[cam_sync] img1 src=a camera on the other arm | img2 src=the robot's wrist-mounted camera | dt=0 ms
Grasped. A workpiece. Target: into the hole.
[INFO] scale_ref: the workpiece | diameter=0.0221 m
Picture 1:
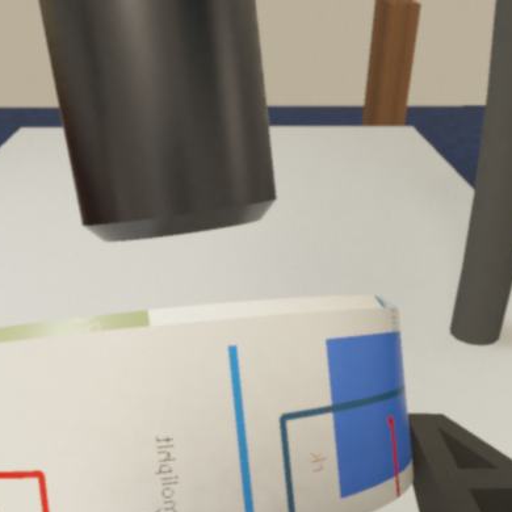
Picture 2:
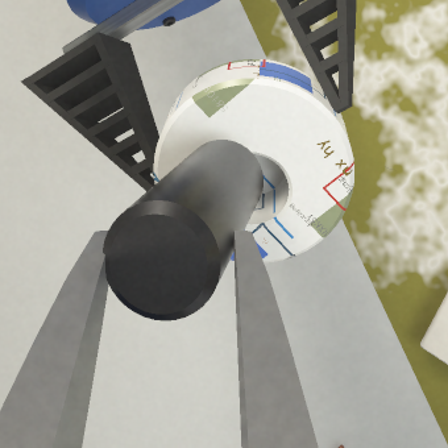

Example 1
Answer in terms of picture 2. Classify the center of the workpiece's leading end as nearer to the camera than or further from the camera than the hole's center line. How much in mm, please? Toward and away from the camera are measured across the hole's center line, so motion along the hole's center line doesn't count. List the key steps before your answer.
Picture 2: leading end at [224, 178], hole at [250, 191]
Picture 1: leading end at [182, 229], hole at [189, 322]
Let g be the gap along the axis, d the offset away from picture 2's camera, and s the offset to the right in picture 2
s ≈ -7.6 mm
In picture 2 it looks -2.9 mm out along the axis: 0.44 g + 0.9 d + 0.04 s = -2.9
In picture 1 it looks 10.6 mm out along the axis: 1.0 g - 0.03 d - 0.03 s = 10.6
Solving: g = 10.1 mm, d = -7.8 mm
So: nearer, 7.8 mm

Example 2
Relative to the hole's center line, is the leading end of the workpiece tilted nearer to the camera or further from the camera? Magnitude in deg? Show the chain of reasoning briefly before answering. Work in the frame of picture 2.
Leading end at [224, 178]
50 mm back along its center line: [184, 230]
If it were straight, that would be at [209, 280]
The difference has a component of 43.5 px nearer to the camera
At about 4.28 px/mm, that's 43.5 / 4.28 = 10.2 mm
Its tail end leans asin(10.2 / 50) = 12° that way, so its leading end points further from the camera
So: further, 12°

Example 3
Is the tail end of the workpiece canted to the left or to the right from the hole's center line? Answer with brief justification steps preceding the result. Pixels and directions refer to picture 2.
Leading end at [224, 178]
50 mm back along its center line: [184, 230]
If it were straight, that would be at [209, 280]
The difference has a component of 29.8 px to the left
At about 4.82 px/mm, that's 29.8 / 4.82 = 6.2 mm
Its tail end leans asin(6.2 / 50) = 7° that way, so its leading end points to the right
So: left
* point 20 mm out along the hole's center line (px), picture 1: [172, 169]
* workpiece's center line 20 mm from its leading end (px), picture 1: [153, 36]
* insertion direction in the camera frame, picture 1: [0.10, 0.99, 0.06]
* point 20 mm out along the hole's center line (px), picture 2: [247, 224]
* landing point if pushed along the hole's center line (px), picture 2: [226, 163]
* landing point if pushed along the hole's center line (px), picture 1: [192, 317]

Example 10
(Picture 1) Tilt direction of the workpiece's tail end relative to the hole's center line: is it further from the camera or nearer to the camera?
nearer

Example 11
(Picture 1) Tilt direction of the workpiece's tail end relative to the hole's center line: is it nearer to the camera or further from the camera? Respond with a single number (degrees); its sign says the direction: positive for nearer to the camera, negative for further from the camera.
14

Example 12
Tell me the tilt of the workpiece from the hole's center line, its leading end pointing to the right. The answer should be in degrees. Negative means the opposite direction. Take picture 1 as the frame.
3
